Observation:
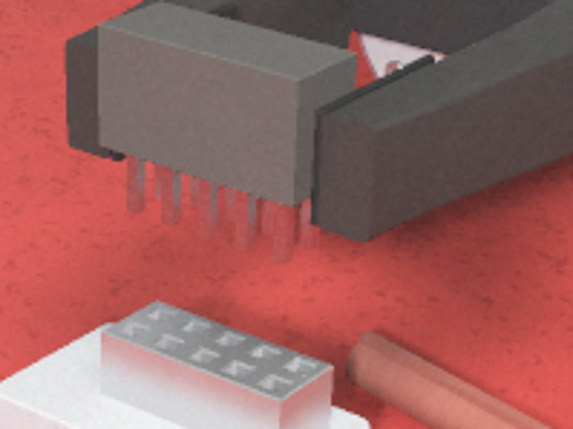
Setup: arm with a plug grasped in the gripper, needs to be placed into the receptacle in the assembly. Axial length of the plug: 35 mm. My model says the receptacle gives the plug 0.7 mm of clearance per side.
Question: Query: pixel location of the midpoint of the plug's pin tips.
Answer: (221, 228)
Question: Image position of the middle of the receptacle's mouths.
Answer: (215, 347)
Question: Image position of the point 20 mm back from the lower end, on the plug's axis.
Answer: (223, 120)
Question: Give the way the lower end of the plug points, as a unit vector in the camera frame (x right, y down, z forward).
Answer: [-0.04, 0.86, 0.50]
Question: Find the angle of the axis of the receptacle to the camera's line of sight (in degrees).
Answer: 62
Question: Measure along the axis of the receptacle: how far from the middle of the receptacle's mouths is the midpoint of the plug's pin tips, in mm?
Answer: 23.6 mm
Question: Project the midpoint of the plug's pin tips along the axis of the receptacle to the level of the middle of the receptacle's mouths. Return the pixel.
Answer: (218, 346)
